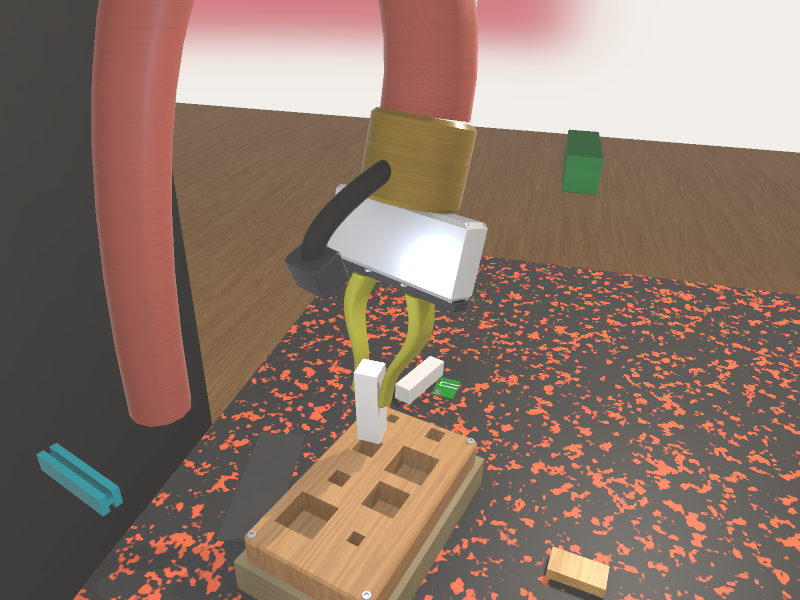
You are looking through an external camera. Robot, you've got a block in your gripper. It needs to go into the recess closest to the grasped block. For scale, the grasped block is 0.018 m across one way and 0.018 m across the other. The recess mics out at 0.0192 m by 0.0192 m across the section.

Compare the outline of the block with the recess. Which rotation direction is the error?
Counterclockwise
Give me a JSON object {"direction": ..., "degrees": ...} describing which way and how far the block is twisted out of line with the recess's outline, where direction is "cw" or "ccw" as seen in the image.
{"direction": "ccw", "degrees": 10.3}
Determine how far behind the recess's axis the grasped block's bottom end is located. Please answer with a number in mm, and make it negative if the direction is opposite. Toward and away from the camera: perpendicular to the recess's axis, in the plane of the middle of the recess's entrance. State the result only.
-5.3
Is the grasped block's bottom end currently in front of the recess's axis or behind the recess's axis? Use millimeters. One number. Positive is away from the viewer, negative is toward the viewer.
-5.3
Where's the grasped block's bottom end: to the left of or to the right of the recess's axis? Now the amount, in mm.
3.8 mm right
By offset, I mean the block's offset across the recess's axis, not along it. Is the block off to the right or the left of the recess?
It's off to the right.
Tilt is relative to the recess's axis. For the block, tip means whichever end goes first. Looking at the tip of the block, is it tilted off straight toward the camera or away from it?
Away
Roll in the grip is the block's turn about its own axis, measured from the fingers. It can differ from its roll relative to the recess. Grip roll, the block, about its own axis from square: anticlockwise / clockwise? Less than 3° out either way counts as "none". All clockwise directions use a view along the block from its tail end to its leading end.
anticlockwise
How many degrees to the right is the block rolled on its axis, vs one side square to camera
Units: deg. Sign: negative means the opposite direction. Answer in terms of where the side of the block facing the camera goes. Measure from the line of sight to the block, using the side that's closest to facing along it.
-22.6
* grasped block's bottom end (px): (372, 433)
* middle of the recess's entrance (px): (367, 446)
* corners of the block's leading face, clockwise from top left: (366, 423), (386, 428), (379, 444), (357, 439)
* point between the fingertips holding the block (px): (370, 398)
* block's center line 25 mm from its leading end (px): (371, 410)
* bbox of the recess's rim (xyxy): [351, 435, 383, 457]
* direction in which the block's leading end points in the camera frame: [0.01, 0.84, 0.54]
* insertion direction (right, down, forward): [-0.02, 0.87, 0.49]
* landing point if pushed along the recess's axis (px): (372, 450)
